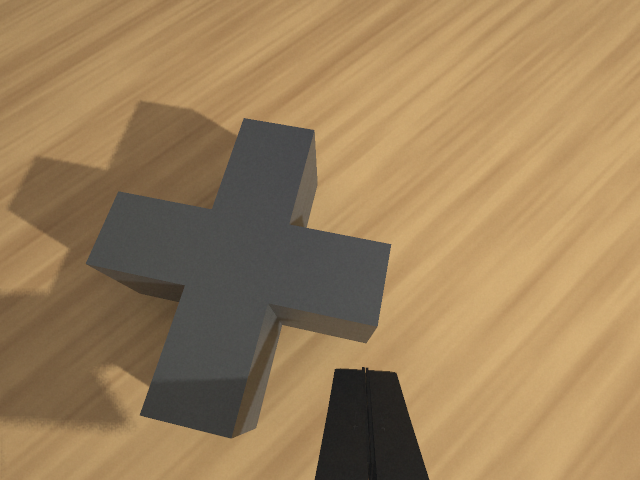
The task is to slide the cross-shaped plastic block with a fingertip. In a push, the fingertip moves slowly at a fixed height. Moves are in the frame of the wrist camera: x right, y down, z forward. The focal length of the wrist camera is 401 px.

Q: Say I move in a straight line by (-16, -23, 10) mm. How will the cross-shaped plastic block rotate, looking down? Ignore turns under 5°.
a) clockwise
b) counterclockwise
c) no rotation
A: b

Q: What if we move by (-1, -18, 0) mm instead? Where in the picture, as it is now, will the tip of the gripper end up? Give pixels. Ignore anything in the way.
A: (360, 308)

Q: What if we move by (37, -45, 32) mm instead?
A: (464, 210)

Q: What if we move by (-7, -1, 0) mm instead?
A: (335, 377)
